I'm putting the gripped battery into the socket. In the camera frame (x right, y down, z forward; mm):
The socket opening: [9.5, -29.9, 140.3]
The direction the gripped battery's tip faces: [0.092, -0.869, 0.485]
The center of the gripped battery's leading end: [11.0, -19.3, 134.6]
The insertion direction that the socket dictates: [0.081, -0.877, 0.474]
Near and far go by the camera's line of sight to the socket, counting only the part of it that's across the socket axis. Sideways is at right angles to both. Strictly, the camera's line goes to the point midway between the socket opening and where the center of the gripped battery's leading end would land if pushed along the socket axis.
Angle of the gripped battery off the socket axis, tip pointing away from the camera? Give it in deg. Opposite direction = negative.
0.8

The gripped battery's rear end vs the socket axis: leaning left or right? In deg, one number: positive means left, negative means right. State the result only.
0.6

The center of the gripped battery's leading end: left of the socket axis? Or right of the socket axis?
Right
